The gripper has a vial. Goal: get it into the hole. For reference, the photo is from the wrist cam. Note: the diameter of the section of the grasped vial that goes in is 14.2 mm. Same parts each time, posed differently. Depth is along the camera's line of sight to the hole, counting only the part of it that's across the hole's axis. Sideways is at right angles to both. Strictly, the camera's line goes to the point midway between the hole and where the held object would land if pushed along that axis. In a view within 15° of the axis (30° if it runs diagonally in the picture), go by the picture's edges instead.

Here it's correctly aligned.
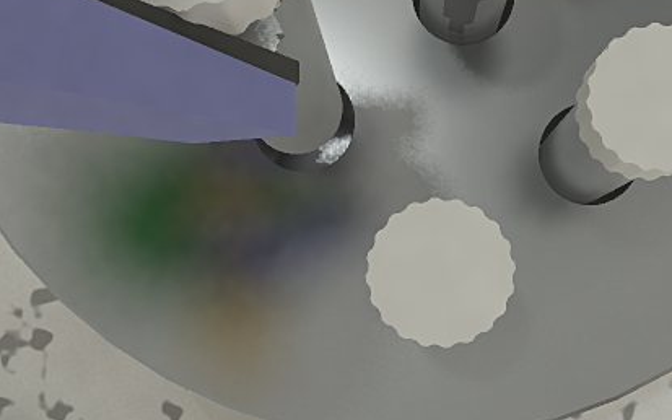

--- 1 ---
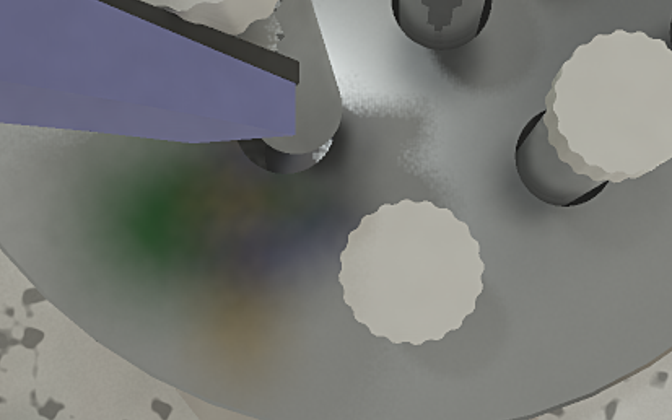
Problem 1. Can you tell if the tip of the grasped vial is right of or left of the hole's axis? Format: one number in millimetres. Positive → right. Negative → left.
3.4
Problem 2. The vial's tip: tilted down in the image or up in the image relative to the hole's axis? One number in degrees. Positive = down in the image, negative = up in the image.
0.0
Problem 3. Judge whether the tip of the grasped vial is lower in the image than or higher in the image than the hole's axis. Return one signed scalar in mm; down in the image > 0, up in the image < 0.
0.2
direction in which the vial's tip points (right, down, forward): [-0.03, 0.00, 1.00]

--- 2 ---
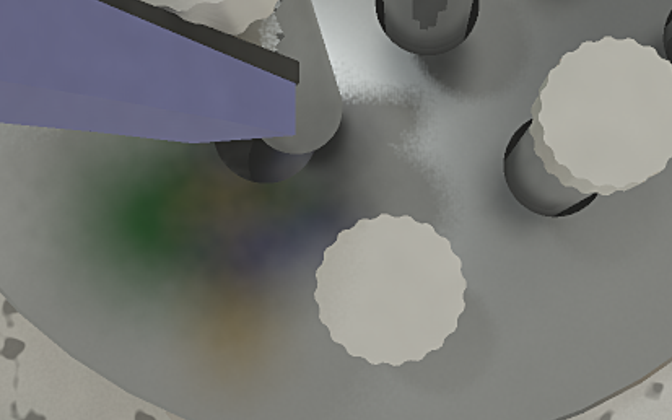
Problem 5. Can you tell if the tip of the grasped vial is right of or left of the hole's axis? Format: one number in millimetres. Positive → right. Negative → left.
5.9
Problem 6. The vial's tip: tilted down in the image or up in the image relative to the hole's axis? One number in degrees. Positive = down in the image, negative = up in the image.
0.0
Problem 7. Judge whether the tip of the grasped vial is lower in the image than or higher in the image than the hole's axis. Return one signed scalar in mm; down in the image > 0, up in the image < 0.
-2.0
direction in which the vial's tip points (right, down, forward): [-0.03, 0.00, 1.00]

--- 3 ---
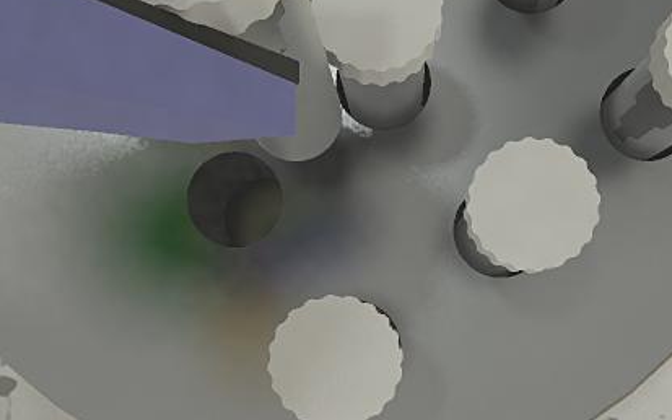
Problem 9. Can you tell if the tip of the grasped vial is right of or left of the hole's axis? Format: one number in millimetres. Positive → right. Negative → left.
13.3
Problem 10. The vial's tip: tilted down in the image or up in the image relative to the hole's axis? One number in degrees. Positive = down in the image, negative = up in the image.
0.5
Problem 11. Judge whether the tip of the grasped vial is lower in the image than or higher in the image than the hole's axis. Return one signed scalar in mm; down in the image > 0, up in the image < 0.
-10.4
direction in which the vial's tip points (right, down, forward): [-0.03, 0.01, 1.00]

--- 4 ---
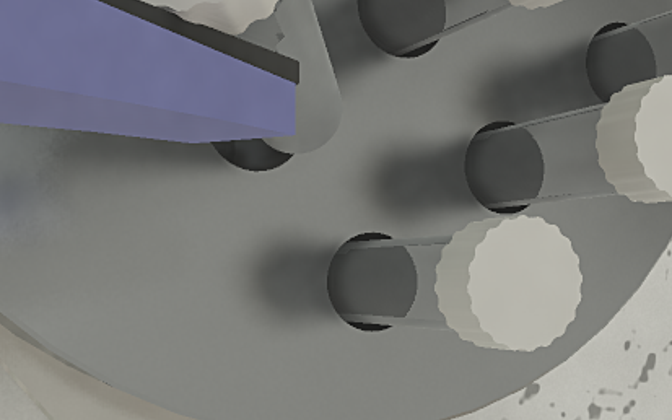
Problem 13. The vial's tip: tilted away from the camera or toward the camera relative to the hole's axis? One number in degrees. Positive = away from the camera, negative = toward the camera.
23.5
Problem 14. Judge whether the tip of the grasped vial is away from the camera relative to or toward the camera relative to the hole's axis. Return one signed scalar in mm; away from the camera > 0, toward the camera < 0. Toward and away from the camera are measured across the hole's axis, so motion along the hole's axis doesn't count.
3.0
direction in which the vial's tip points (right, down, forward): [-0.03, 0.00, 1.00]

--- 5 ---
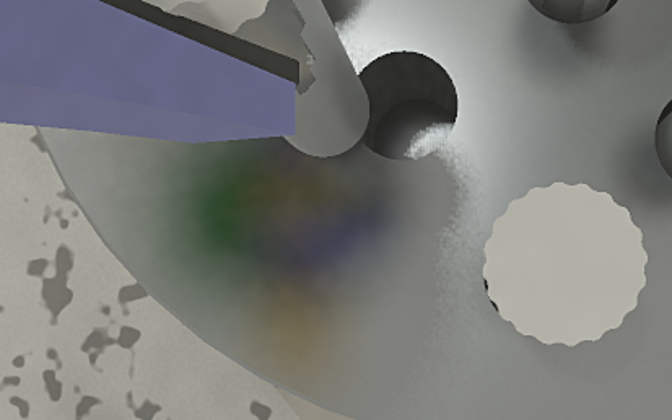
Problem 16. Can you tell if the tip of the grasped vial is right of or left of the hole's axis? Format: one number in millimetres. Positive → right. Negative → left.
-12.1
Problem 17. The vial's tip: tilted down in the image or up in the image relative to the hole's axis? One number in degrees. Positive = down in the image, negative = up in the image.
0.3
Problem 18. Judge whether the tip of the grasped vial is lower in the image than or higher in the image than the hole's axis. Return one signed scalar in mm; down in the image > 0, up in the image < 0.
1.1
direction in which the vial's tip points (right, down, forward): [0.03, 0.01, 1.00]

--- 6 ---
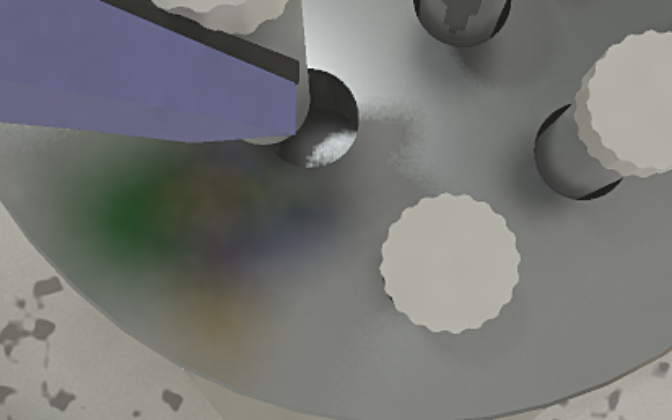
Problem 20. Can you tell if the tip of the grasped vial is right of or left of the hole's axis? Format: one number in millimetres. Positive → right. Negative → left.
-5.8
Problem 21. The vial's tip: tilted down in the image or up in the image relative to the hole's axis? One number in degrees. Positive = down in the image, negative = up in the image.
-0.6
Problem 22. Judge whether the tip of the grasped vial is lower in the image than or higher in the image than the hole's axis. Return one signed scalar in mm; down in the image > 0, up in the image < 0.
0.2
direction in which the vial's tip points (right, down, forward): [-0.10, -0.02, 0.99]

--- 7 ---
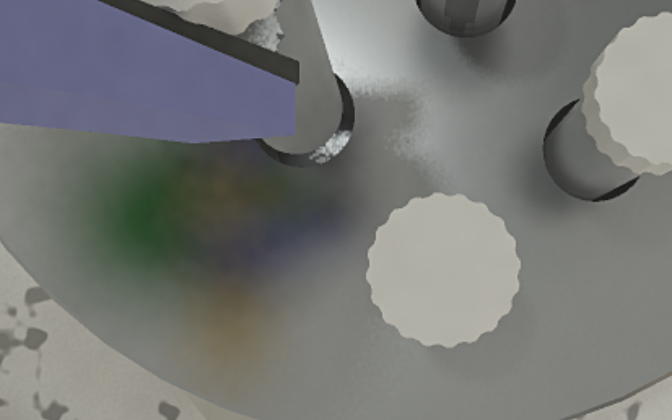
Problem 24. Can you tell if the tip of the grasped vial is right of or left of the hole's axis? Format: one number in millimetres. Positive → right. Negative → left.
-0.2
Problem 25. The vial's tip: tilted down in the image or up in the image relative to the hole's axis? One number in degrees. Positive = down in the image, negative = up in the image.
0.1
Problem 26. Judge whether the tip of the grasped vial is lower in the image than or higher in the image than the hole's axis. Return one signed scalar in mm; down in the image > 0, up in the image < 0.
0.2
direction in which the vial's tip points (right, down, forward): [-0.03, 0.00, 1.00]
